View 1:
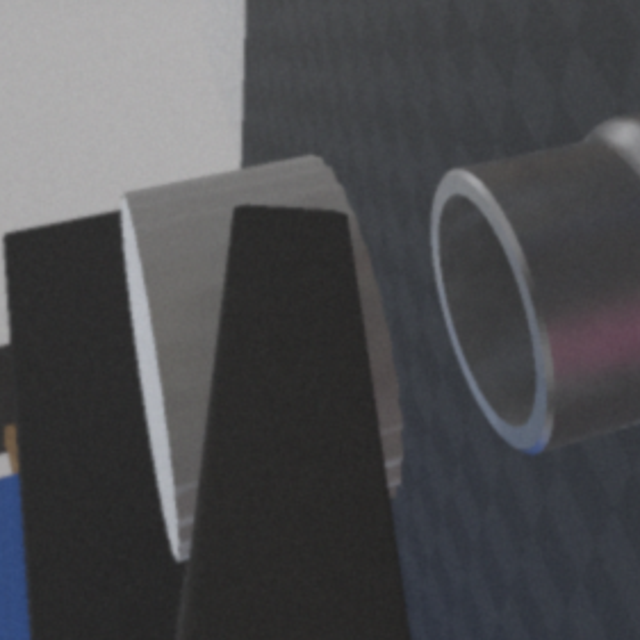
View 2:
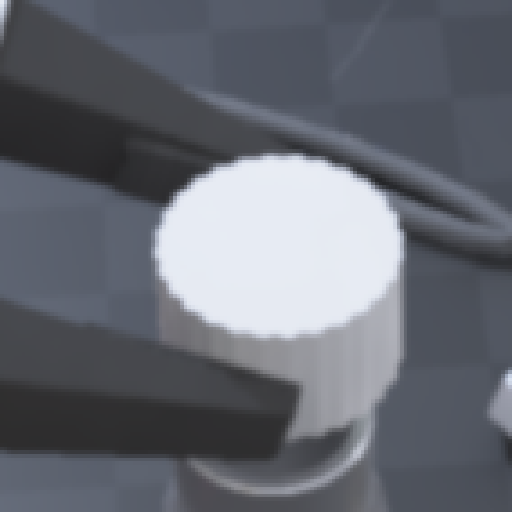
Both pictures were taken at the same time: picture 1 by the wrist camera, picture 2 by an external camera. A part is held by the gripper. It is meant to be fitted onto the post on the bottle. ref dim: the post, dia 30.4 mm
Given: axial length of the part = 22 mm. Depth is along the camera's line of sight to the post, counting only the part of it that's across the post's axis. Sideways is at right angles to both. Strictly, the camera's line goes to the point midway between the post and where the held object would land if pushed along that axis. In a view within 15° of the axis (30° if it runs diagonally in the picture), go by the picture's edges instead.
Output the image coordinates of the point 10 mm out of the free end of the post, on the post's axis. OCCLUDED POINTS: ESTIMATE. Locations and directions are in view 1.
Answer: [400, 326]

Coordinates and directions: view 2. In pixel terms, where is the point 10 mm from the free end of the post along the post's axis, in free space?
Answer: [271, 368]

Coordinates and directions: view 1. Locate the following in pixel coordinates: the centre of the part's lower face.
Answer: [343, 317]

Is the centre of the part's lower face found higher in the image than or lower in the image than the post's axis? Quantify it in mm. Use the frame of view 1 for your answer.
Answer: 2.2 mm higher

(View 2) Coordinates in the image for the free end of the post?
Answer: [272, 412]

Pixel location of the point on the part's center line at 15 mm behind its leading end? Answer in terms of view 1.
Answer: [211, 349]

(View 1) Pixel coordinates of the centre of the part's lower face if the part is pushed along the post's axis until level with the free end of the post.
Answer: [479, 284]

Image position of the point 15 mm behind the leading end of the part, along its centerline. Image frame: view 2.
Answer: [279, 277]

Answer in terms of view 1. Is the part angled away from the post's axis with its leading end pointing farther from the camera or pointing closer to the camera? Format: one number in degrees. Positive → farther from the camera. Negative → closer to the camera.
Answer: 0

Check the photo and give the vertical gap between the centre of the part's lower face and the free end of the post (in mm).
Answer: 16.4

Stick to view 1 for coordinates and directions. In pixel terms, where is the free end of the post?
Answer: [482, 306]

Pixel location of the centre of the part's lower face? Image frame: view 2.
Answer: [281, 347]

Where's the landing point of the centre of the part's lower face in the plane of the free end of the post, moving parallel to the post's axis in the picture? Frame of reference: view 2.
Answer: [283, 421]

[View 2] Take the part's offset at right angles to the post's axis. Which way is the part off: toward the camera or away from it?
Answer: Toward the camera, 1.8 mm.

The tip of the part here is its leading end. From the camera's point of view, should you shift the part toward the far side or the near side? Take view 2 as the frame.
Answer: The far side
